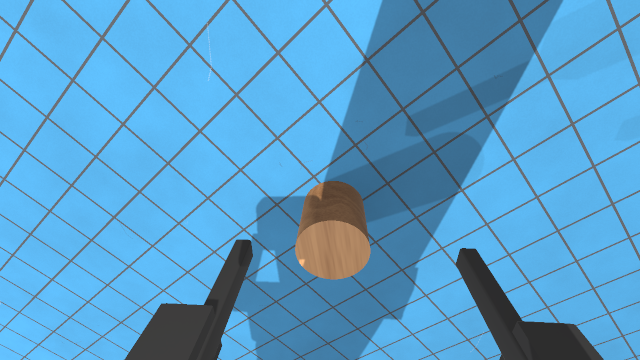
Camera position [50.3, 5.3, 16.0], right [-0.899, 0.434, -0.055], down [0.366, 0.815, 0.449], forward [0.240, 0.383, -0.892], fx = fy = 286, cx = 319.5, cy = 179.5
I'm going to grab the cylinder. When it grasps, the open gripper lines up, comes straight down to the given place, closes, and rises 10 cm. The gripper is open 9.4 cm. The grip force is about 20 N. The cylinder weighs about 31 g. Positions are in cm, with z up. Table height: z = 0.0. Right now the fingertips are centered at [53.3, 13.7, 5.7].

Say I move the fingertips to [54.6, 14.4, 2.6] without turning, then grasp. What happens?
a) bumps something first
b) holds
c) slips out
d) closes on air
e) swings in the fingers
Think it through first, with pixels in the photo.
Open fingertips: [252, 228] and [415, 234]
Their height above the table: 2.6 cm
Way in: clear.
The fingers overlap it by 1.8 cm from their tips.
Width at the pads: 3.8 cm
Once gripped, the pads press on it head-on.
Weight: about 31 g
Center of mass: [333, 226], 0.0 cm horizontally from the middle of where it's gripped
The pads can hold that.
Answer: b
